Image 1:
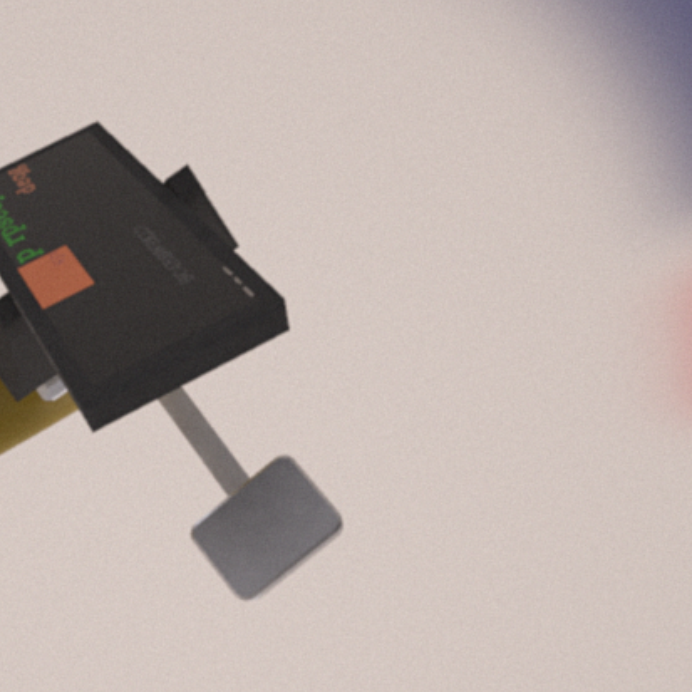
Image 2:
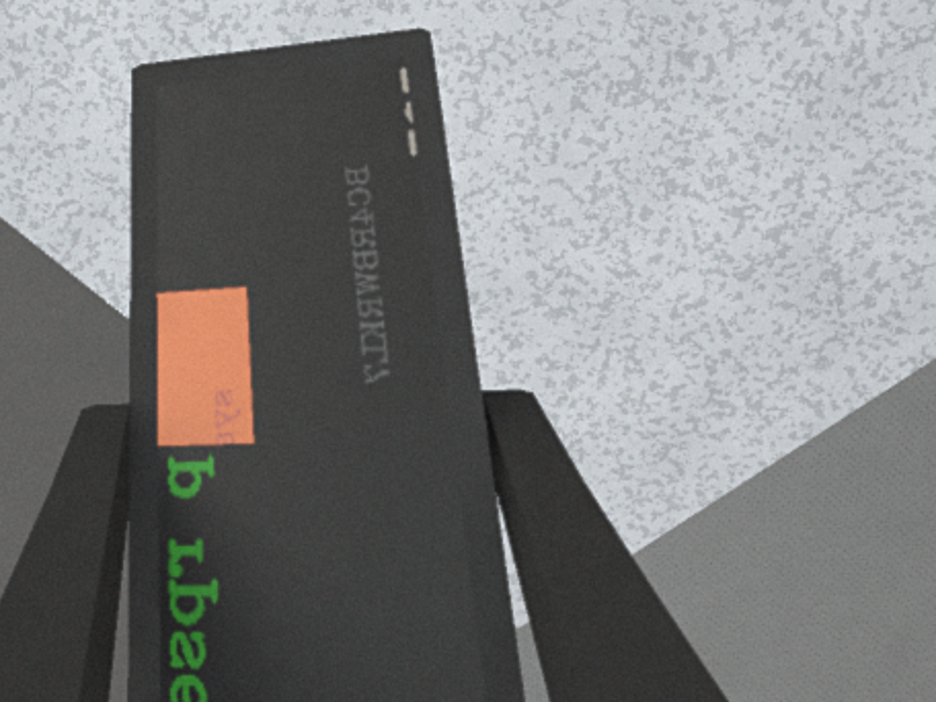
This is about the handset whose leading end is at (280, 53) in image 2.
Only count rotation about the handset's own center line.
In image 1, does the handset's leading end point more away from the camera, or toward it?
toward
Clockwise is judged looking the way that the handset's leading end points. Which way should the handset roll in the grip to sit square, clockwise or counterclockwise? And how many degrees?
clockwise, 10.1 degrees
